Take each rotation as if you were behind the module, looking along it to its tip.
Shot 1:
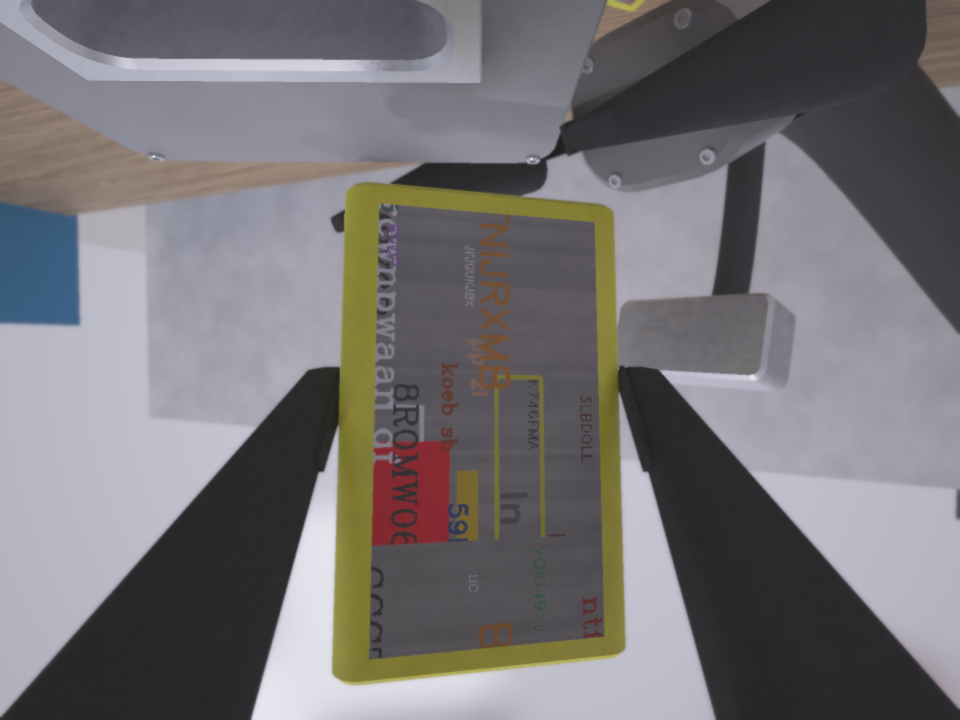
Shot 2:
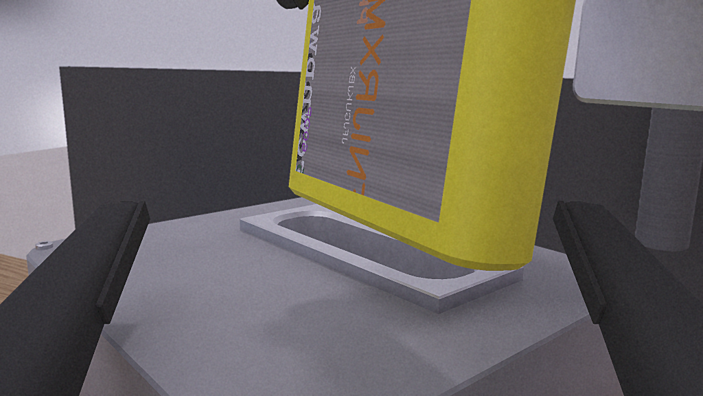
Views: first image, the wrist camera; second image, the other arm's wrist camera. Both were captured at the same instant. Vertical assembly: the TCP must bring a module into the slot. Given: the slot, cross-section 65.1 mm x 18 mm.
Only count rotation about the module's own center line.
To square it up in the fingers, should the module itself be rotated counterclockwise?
yes
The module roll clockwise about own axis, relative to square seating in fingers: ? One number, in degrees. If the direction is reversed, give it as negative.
+12
